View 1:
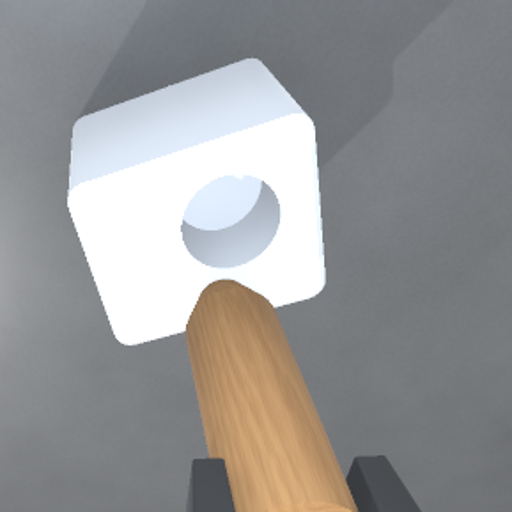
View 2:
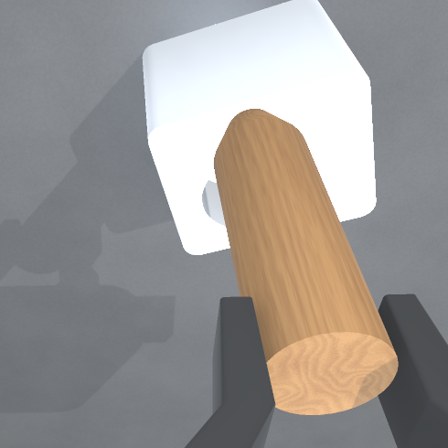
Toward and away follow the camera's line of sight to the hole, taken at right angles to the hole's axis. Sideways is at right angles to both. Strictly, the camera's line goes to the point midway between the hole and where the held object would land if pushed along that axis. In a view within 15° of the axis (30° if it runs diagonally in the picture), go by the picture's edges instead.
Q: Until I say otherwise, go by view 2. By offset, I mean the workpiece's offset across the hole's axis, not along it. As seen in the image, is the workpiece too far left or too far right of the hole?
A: Too far right

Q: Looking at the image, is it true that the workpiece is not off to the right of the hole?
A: No

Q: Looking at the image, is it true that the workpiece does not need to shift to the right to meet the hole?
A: Yes

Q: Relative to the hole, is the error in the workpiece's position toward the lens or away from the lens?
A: Toward the lens

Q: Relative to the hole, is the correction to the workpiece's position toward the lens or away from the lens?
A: Away from the lens

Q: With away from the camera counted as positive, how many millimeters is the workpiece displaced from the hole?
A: -16 mm
